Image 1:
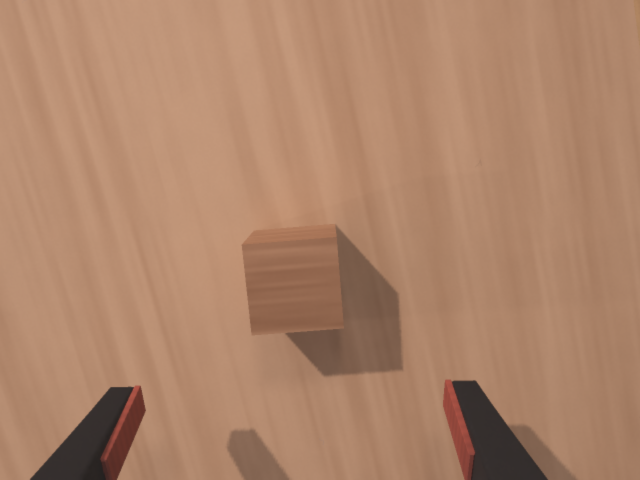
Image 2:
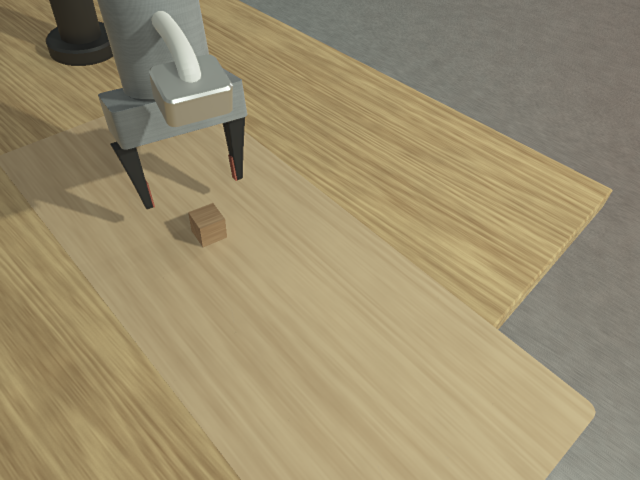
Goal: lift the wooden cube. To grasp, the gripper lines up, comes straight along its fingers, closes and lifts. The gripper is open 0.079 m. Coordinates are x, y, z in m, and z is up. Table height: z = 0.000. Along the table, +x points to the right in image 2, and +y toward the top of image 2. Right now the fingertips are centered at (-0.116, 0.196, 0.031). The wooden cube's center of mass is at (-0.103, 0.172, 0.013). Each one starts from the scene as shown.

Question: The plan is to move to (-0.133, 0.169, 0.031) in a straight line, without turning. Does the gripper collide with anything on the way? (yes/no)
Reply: no

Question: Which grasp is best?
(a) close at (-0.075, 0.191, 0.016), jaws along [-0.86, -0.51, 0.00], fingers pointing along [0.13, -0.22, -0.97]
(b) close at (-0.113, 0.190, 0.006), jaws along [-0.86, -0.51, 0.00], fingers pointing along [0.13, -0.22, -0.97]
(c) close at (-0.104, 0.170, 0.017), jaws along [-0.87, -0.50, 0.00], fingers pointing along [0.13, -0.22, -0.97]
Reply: (c)
